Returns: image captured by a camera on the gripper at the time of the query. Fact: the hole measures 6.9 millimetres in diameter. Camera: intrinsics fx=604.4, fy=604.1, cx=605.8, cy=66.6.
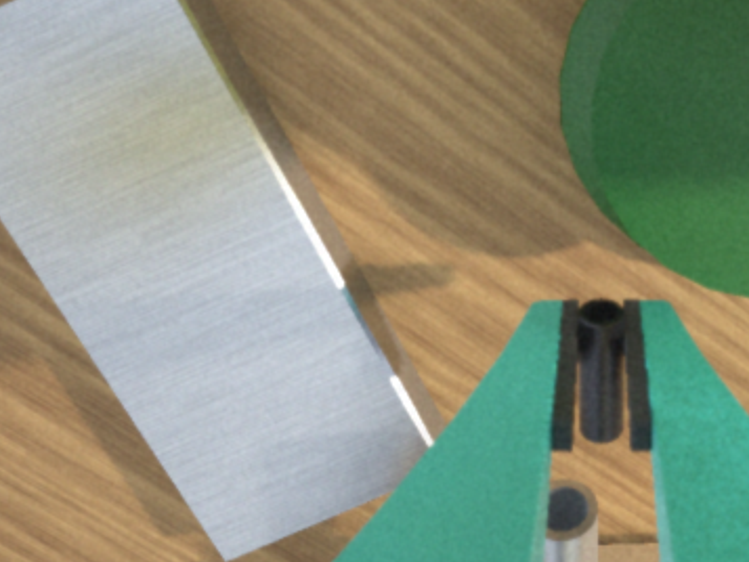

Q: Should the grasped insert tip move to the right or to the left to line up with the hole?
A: left

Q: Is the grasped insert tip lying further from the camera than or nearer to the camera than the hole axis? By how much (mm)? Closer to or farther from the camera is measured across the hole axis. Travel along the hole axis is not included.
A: 3.6 mm further

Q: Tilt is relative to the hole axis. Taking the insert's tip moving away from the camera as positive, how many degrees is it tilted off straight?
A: 3.5°

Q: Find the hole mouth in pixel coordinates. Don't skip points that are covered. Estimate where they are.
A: (562, 508)

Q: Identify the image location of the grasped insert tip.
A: (601, 425)

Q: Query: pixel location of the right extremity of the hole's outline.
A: (588, 507)

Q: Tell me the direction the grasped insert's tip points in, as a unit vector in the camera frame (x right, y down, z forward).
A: [0.00, 0.98, 0.22]

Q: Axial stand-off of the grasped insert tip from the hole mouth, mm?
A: 9.5 mm

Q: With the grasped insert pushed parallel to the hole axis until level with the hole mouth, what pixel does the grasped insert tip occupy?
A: (600, 485)

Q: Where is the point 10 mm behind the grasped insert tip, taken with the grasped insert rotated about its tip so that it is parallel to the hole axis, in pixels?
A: (602, 359)

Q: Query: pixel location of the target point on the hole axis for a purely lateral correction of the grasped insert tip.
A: (562, 445)
